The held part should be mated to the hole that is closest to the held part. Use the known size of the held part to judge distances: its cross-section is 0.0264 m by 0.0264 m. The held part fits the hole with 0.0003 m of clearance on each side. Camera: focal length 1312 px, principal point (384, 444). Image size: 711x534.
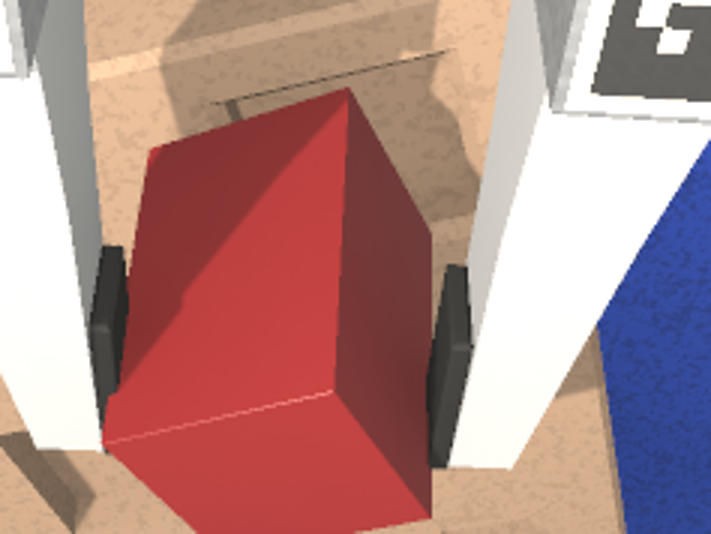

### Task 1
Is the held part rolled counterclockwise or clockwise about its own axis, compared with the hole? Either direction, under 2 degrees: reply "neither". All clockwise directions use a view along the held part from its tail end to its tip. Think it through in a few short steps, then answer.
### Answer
Across its tip, its midline runs from (202, 218) to (393, 163)
Matched to the hole, that would run from (195, 206) to (398, 176)
So it's rolled about 10° counterclockwise
Answer: counterclockwise

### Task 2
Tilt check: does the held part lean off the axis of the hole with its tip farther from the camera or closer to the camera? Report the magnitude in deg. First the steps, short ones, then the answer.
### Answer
If it were straight, the held part would be seen about 44° from end-on
It's seen about 46° from end-on
Its tail end leans 46 - 44 = 2° farther from the camera, so its tip points closer to the camera
Answer: closer, 2 degrees

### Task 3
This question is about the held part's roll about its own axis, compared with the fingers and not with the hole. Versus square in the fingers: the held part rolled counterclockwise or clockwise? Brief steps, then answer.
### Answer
Across its tip, its midline runs from (202, 218) to (393, 163)
Square in the fingers, that would run from (189, 183) to (400, 200)
So it's rolled about 28° counterclockwise
Answer: counterclockwise

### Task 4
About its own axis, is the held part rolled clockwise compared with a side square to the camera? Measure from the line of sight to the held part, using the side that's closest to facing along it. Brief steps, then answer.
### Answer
Across its tip, its midline runs from (202, 218) to (393, 163)
Square to the camera, that would run from (189, 181) to (400, 201)
So it's rolled about 29° counterclockwise
Answer: no

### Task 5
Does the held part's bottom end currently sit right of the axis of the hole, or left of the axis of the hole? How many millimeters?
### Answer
left, 8.2 mm

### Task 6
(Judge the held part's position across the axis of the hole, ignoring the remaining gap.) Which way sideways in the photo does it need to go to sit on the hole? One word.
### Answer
right

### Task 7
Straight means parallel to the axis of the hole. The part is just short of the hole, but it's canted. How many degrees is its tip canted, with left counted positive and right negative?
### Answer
-5°

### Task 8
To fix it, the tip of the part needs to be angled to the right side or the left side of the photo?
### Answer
It needs to be angled to the left side.

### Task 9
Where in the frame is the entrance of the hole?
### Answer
(359, 171)

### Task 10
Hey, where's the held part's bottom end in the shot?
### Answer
(295, 191)

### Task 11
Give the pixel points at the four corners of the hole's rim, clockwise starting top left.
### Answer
(224, 114), (444, 64), (481, 223), (286, 263)

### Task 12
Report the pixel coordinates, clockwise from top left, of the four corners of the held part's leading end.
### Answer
(149, 148), (349, 85), (431, 232), (250, 280)

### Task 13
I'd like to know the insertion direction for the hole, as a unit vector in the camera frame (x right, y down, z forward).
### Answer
[-0.07, -0.81, 0.58]

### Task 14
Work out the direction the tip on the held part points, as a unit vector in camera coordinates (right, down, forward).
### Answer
[0.02, -0.84, 0.55]

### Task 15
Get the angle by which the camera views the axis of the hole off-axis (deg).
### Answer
43 degrees

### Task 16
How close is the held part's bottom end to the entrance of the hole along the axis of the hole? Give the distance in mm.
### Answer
3.5 mm

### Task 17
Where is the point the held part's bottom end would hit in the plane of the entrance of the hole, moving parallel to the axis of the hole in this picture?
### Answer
(294, 172)

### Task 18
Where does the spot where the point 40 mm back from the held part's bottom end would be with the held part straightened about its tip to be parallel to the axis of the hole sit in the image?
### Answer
(306, 452)

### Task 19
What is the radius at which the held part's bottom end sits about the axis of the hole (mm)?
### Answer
8.3 mm
